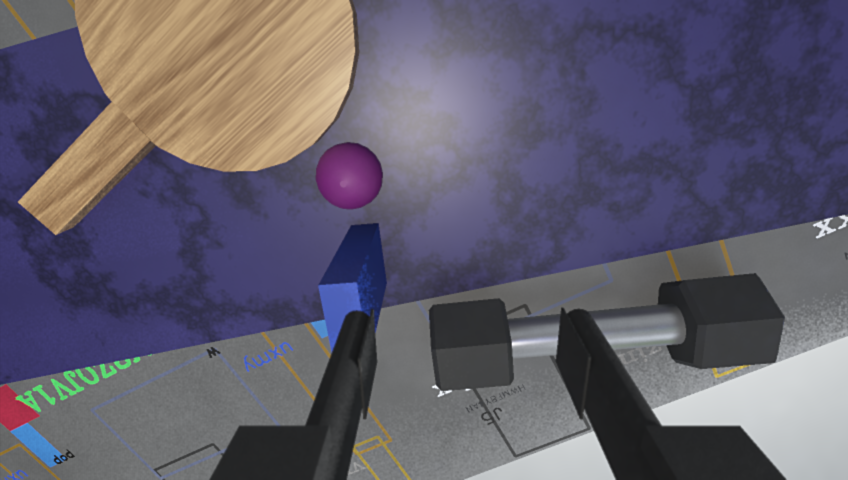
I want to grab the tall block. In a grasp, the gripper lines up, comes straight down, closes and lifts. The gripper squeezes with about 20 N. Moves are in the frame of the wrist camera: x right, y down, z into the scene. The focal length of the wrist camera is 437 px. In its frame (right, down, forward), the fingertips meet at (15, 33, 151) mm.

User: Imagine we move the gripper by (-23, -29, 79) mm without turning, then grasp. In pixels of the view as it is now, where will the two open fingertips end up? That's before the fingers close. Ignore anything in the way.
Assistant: (348, 248) and (468, 247)

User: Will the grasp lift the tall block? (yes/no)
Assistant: no

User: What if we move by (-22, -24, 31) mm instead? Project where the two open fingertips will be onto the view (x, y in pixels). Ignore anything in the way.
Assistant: (331, 261) and (482, 259)

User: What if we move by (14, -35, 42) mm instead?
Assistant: (417, 236) and (561, 235)

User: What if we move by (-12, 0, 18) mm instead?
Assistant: (350, 325) and (512, 324)

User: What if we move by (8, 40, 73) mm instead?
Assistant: (407, 383) and (530, 382)

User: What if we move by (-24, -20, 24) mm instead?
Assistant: (323, 274) and (479, 272)

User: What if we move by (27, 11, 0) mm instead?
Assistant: (452, 368) and (636, 367)

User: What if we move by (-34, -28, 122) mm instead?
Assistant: (342, 248) and (443, 247)

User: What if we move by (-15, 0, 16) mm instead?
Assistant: (341, 326) and (505, 325)
